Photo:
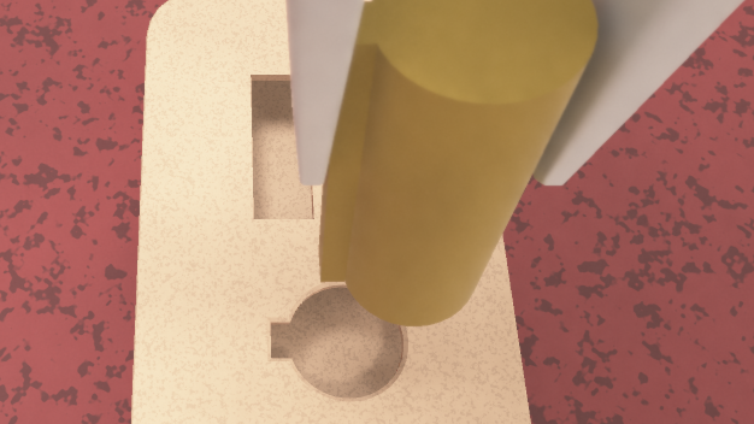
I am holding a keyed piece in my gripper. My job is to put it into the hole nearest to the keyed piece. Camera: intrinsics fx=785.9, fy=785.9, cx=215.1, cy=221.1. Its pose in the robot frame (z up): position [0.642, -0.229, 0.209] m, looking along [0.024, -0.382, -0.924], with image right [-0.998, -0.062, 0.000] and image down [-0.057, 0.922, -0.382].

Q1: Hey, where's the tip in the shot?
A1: (408, 263)

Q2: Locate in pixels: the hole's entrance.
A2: (346, 339)

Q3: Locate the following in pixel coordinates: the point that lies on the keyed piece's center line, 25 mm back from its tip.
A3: (429, 194)

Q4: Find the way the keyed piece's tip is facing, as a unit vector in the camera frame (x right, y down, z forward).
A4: [0.09, 0.48, 0.87]

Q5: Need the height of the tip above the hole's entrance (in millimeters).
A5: 41.2

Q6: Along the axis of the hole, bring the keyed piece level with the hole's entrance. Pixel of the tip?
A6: (368, 322)

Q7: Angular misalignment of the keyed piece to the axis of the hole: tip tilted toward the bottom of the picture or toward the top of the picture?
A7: down

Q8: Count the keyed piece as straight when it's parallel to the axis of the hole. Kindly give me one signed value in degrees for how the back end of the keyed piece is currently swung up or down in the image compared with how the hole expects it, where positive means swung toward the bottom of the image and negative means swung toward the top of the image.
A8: -6°

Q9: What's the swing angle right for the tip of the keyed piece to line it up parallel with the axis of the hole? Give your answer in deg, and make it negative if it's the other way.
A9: -5

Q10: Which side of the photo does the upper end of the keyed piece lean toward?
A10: The left.

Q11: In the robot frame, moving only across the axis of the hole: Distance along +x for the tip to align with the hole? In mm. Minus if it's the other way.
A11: 5.2

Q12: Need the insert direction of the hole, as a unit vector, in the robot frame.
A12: [0.00, 0.00, -1.00]

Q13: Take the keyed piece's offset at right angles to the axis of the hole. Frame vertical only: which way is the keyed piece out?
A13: Toward the top

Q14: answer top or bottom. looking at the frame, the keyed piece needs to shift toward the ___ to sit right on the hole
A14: bottom

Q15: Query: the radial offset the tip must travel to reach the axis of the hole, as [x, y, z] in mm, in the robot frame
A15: [5.2, 4.3, 0.0]
